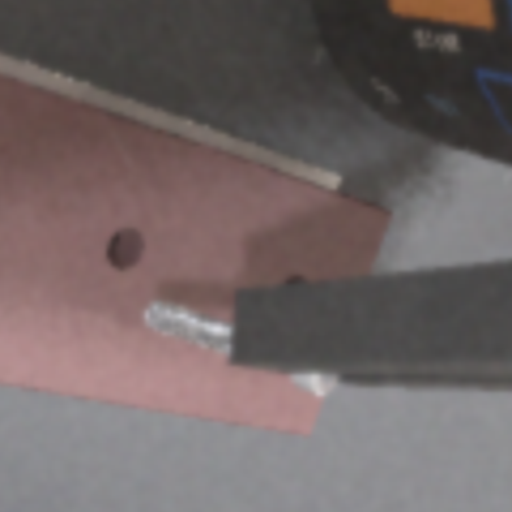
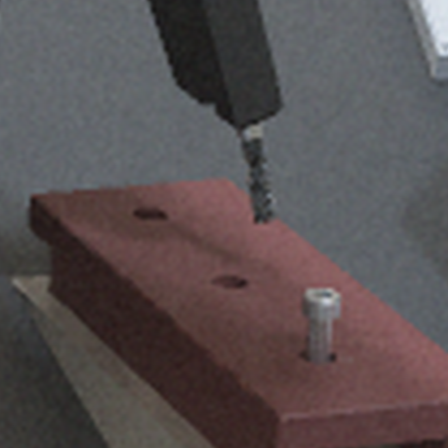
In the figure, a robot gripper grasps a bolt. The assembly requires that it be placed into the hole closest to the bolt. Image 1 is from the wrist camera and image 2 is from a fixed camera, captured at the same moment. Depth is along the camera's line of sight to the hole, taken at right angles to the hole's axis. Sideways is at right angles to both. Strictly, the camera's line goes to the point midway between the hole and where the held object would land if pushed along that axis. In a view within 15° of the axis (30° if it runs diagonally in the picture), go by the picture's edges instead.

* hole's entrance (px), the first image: (125, 248)
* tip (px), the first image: (155, 314)
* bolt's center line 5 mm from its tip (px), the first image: (193, 327)
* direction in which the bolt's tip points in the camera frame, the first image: [-0.86, -0.27, 0.43]
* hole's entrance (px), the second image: (230, 282)
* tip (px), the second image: (264, 221)
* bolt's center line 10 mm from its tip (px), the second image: (252, 145)
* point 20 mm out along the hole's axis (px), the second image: (240, 136)
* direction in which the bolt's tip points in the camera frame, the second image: [0.16, 0.99, 0.04]
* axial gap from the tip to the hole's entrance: 8 mm
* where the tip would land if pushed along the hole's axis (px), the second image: (260, 277)
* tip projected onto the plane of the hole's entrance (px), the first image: (115, 290)

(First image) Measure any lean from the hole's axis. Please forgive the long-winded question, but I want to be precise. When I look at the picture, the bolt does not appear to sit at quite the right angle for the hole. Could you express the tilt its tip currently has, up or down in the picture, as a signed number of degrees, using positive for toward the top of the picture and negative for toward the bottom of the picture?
-9°

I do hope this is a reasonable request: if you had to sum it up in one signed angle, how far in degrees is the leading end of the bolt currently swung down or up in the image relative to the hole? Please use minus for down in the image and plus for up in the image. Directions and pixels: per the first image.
-9°

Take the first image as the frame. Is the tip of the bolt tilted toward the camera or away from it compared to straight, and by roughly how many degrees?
Toward the camera, 14°

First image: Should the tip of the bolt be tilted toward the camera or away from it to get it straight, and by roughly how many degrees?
Away from the camera, 14°
